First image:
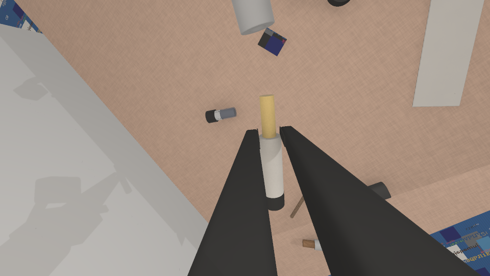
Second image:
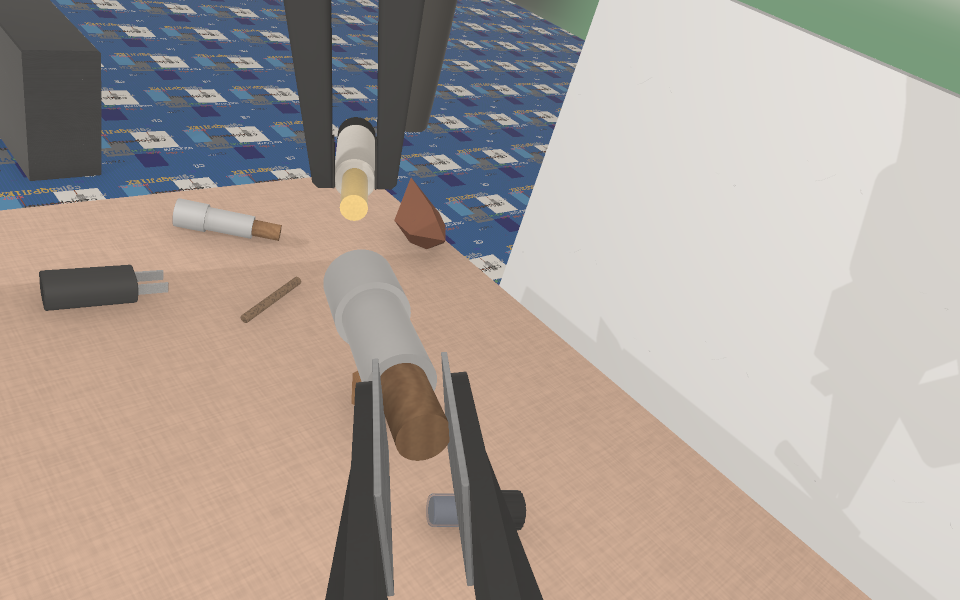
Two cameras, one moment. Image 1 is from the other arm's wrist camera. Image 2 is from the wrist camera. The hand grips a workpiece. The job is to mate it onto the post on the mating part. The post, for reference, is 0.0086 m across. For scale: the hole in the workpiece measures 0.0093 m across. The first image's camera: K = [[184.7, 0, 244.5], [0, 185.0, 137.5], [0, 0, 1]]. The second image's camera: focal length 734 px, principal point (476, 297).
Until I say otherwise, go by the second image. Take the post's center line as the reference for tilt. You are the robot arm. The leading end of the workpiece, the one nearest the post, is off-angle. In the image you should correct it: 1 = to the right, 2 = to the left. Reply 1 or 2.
1
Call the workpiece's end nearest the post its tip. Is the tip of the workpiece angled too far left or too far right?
Too far left
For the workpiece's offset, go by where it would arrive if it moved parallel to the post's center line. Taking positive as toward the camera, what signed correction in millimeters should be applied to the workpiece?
+7 mm
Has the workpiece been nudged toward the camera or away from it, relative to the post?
Away from it
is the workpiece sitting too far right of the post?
yes
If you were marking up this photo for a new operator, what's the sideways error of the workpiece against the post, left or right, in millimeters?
Right, 2 mm
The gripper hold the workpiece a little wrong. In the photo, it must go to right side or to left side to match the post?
Left side
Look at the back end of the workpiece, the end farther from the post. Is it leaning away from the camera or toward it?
Toward it
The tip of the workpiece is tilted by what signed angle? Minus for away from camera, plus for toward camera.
-2°
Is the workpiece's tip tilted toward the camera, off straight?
No.
